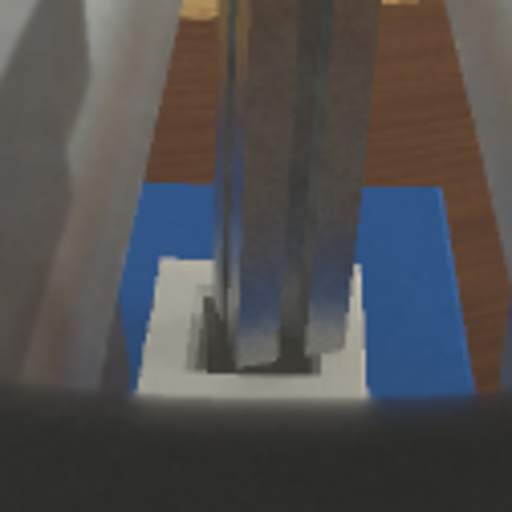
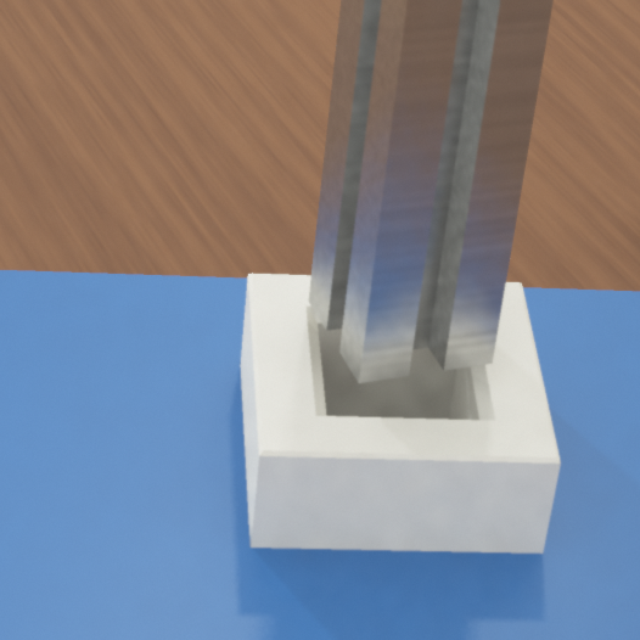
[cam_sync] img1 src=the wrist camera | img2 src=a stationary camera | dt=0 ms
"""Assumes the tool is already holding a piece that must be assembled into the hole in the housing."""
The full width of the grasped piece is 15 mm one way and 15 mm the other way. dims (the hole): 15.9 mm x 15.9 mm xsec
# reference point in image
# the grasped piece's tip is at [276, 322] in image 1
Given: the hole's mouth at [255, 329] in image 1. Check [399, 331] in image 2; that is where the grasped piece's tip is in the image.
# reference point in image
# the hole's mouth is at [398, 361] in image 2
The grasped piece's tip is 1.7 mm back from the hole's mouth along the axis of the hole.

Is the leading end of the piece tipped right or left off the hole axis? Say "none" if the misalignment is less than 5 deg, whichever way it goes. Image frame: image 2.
none
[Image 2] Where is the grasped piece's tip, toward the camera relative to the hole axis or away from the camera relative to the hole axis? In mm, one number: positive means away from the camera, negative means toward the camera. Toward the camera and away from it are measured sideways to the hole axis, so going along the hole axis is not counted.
+3
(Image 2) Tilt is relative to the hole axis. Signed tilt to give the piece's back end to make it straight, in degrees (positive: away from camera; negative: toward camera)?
-2°
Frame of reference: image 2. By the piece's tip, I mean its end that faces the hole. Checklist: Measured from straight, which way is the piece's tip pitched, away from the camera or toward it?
The tip is pitched 2° toward the camera.
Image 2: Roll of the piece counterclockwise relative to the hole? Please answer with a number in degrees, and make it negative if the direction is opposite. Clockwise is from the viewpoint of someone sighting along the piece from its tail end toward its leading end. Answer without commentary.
+17
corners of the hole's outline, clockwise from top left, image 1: [203, 290], [312, 293], [312, 369], [194, 366]
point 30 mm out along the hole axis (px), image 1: [254, 169]
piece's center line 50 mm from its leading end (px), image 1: [294, 29]
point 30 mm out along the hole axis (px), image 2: [431, 119]
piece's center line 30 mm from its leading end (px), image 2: [433, 82]
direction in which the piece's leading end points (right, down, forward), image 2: [-0.10, 0.81, 0.58]
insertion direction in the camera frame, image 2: [-0.09, 0.79, 0.61]
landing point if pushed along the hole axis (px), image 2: [397, 344]
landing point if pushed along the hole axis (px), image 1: [276, 330]
